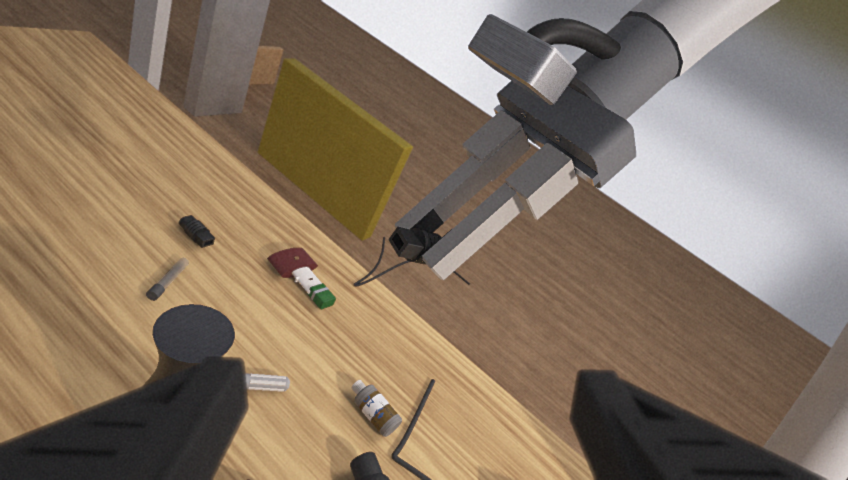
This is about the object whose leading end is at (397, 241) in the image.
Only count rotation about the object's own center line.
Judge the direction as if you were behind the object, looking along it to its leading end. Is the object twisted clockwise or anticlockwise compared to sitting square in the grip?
anticlockwise
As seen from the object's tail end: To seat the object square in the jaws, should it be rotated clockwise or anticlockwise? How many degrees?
clockwise, 6°
